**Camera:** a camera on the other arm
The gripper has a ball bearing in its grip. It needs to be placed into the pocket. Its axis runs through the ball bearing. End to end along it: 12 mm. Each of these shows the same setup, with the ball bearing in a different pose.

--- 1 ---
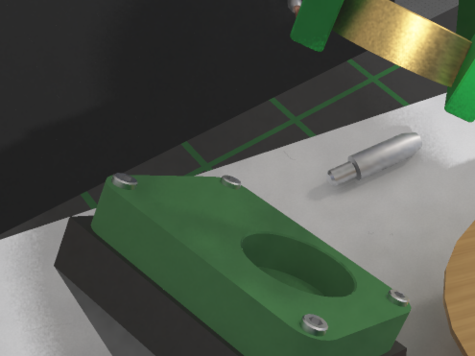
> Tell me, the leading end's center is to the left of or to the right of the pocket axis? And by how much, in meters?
0.0000 m
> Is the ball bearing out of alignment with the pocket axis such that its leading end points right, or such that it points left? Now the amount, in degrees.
0°
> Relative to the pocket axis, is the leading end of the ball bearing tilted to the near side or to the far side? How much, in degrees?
0°
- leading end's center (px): (392, 57)
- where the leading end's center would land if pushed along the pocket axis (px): (300, 262)

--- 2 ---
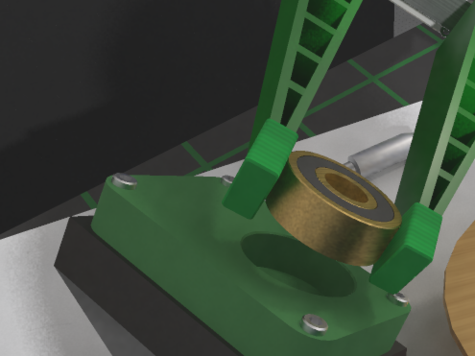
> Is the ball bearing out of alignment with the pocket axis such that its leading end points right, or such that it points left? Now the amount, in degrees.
left, 7°
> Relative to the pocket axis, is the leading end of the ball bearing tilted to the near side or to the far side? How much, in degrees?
far side, 3°
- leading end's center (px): (323, 225)
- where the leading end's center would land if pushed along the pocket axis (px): (299, 278)

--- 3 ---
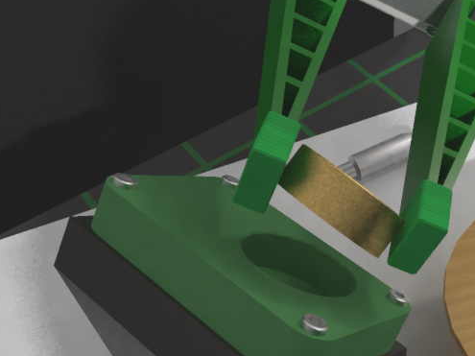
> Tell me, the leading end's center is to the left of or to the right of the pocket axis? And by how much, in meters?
right, 0.0018 m
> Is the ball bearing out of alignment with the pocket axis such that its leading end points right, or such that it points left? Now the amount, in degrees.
left, 13°
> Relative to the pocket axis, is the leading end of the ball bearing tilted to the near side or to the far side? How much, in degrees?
near side, 16°
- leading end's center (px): (327, 219)
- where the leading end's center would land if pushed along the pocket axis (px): (301, 276)
